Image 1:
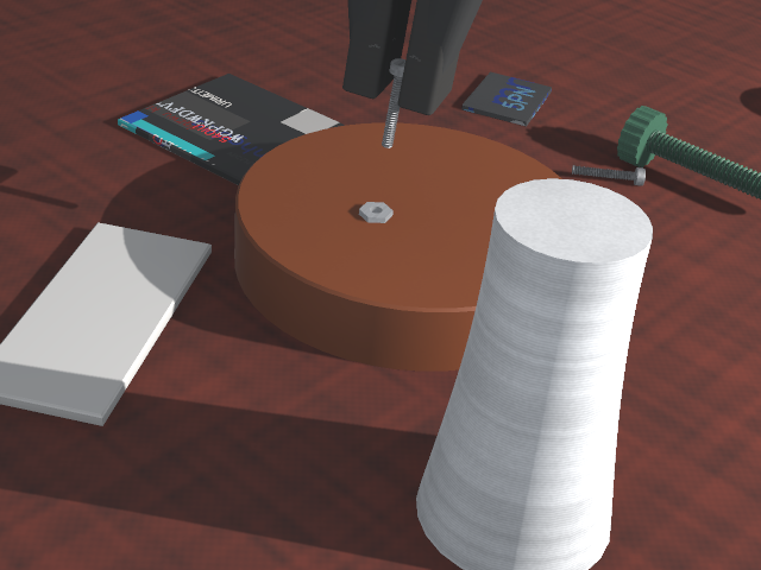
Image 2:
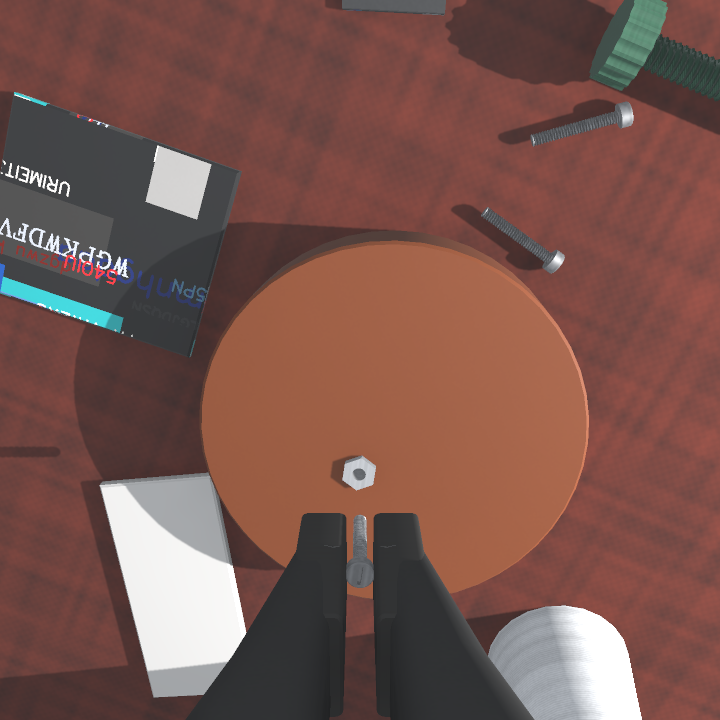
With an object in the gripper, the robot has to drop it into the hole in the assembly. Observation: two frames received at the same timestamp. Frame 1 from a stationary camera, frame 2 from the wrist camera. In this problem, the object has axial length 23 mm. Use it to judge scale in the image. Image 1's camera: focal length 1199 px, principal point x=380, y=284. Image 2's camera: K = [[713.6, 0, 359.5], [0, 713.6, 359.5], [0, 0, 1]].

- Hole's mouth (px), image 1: x=376, y=209
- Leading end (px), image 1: x=387, y=145
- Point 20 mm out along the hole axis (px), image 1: x=382, y=144
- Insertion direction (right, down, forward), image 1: [-0.08, 0.82, 0.57]
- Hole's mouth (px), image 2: x=359, y=474
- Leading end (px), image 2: x=359, y=520
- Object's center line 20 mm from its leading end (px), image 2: x=359, y=567
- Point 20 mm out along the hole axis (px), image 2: x=353, y=514
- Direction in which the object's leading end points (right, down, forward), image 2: [0.00, -0.26, 0.97]
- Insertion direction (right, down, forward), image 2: [0.07, -0.30, 0.95]
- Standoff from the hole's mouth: 20.5 mm
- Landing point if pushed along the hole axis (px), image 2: x=365, y=478
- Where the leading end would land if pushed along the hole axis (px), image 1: x=380, y=213

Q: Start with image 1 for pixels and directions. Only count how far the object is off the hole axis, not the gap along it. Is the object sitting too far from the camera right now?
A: No

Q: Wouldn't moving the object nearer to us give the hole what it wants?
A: No

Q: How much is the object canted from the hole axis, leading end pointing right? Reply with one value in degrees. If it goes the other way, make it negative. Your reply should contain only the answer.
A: -4.4

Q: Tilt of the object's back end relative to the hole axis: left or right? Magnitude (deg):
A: Right, 4.4°

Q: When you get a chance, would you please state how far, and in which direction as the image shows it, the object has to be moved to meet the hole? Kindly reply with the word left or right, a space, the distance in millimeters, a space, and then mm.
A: left 1.2 mm

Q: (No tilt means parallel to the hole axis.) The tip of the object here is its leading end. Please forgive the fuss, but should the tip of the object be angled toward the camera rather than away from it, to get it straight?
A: No

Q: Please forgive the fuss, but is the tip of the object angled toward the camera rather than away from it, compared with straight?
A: Yes

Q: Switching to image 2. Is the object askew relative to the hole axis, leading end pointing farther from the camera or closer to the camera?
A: Farther
